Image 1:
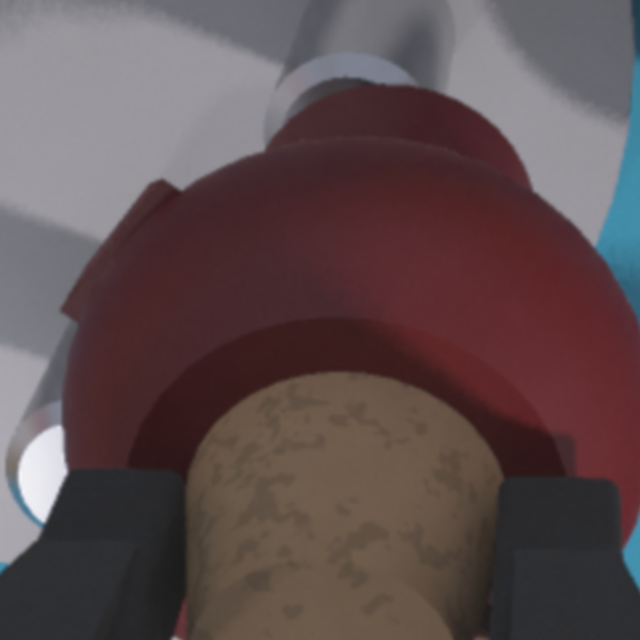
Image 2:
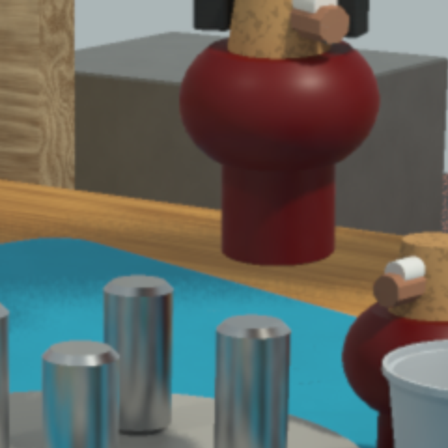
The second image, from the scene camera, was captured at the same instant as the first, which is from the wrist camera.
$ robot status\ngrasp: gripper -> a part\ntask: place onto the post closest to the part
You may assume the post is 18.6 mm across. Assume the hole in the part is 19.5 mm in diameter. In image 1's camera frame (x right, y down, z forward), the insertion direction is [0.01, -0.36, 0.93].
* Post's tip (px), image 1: [349, 142]
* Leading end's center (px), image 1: [392, 214]
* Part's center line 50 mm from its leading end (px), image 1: [347, 508]
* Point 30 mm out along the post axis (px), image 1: [319, 256]
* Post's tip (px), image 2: [253, 321]
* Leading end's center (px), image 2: [277, 250]
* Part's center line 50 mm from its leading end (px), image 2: [279, 49]
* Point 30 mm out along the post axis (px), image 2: [256, 203]
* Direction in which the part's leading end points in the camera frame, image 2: [0.03, 0.93, 0.36]
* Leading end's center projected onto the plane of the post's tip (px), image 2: [275, 324]
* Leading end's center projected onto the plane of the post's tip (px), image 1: [405, 147]
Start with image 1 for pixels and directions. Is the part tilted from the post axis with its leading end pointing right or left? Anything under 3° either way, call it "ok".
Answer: ok
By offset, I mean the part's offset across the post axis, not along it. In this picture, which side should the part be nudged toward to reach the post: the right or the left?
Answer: It should be nudged toward the left.
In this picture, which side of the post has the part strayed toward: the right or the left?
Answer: It has strayed toward the right.
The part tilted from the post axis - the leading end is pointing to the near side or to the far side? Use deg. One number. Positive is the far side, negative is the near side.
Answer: -4
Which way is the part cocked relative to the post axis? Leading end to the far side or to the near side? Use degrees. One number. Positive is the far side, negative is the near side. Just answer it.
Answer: -4
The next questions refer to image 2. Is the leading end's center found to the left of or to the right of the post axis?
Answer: Right
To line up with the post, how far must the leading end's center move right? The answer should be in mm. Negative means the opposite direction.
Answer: -5.5
